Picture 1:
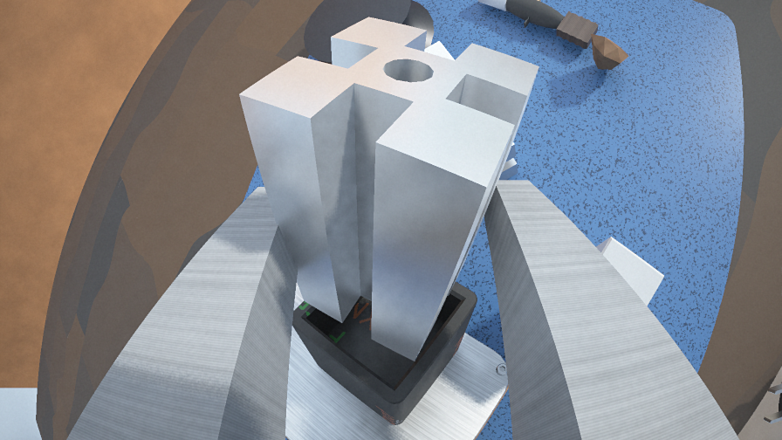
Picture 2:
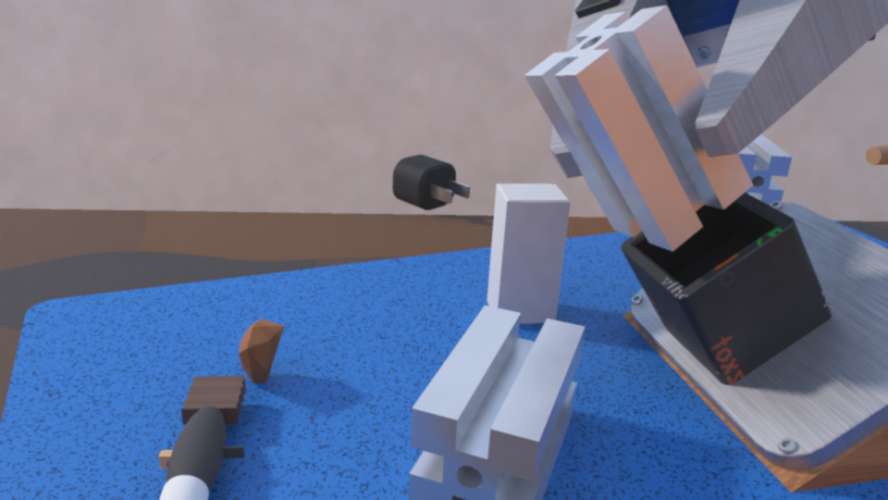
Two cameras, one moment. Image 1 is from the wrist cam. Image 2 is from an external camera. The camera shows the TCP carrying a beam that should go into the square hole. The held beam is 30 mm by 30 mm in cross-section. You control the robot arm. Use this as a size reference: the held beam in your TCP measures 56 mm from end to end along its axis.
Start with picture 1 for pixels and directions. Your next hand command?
Tilt the beam's tail end 4.1° to the left and 4.1° away from the viewer, pivoting on its leading end. Roll it 9.8° clockwise, as seen from its tail end. Move the beam 1.5 mm to the left and 1.6 mm toward the viewer. Then slide it straight in.
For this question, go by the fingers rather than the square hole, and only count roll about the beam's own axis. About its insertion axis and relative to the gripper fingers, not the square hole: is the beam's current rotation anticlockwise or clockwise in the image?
clockwise
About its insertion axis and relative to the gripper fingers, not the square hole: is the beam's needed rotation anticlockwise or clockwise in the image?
anticlockwise
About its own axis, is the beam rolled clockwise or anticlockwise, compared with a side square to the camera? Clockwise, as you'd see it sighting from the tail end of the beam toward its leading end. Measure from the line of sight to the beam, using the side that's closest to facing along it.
clockwise
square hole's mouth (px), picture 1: (383, 309)
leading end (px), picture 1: (387, 282)
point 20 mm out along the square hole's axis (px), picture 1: (380, 269)
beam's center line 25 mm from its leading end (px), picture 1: (393, 220)
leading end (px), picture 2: (679, 209)
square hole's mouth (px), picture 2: (700, 234)
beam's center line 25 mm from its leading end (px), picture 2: (642, 139)
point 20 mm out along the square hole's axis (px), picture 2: (675, 183)
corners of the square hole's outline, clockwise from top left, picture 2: (633, 243), (714, 188), (776, 223), (684, 285)
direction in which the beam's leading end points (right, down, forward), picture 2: [0.54, 0.76, 0.36]
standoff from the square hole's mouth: 11.6 mm
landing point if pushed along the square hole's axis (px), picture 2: (694, 238)
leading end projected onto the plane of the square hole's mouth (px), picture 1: (388, 303)
